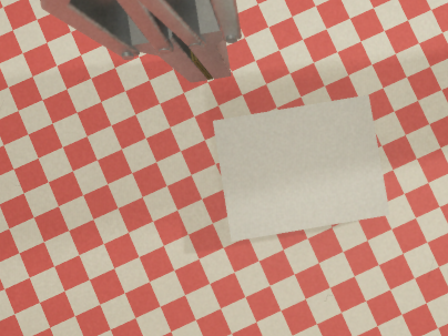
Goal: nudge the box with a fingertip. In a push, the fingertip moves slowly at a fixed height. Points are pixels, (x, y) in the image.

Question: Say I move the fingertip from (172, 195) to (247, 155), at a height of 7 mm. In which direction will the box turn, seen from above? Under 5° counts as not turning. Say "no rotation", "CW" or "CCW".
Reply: CW

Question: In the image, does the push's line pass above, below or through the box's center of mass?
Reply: Above it

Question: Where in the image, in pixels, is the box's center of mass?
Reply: (302, 170)

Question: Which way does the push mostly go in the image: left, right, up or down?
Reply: right
